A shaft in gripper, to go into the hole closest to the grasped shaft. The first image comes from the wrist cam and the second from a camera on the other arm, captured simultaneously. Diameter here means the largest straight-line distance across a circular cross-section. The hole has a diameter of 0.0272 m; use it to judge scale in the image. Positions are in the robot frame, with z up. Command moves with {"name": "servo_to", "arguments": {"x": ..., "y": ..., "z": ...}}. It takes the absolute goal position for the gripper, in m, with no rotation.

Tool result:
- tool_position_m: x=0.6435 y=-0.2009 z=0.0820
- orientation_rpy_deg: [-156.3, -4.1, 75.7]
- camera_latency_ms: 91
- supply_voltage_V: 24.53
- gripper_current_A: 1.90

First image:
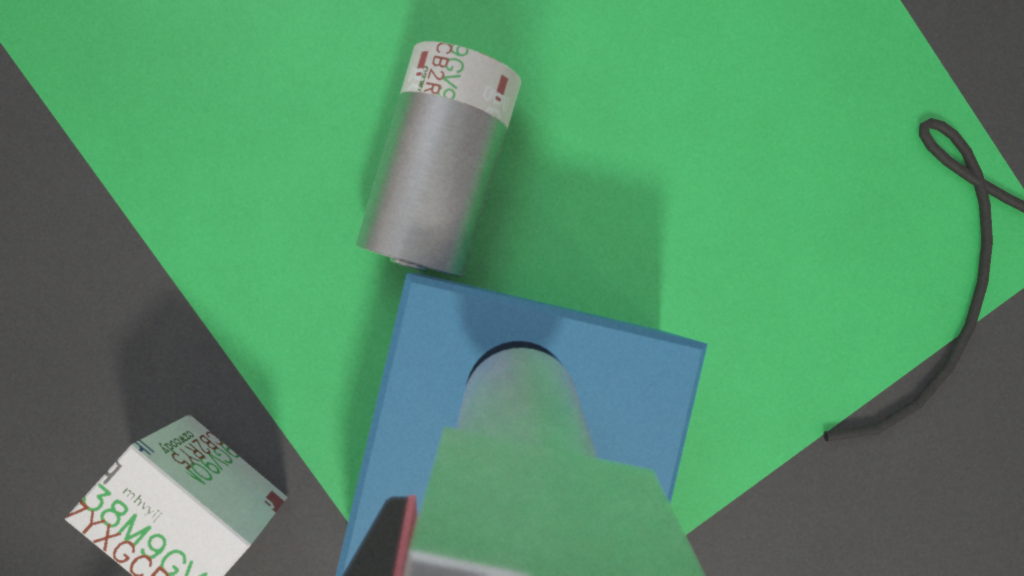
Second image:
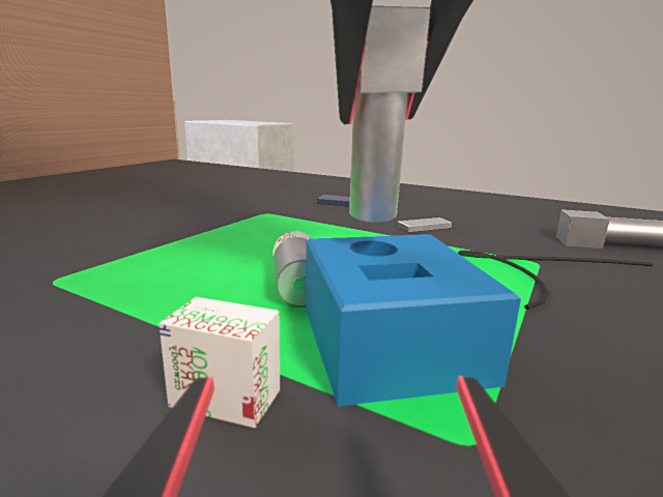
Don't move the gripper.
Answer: {"name": "servo_to", "arguments": {"x": 0.6435, "y": -0.2009, "z": 0.0820}}
